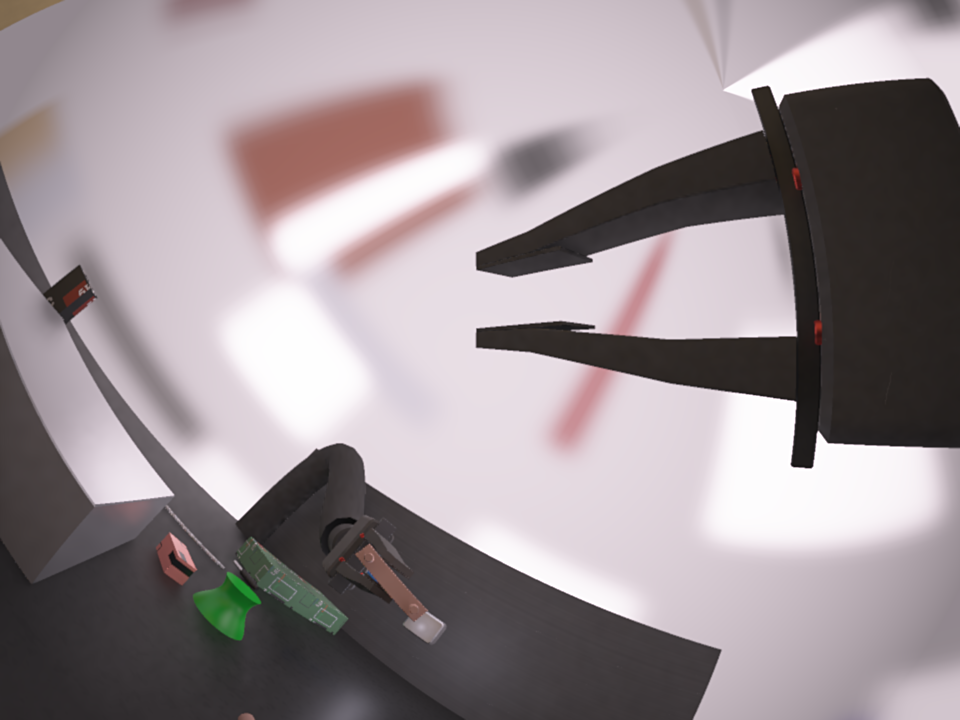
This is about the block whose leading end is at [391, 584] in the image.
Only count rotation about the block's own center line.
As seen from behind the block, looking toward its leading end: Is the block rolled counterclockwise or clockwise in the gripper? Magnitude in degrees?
13° counterclockwise
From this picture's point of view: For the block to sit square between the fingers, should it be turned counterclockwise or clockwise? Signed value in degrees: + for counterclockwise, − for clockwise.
13
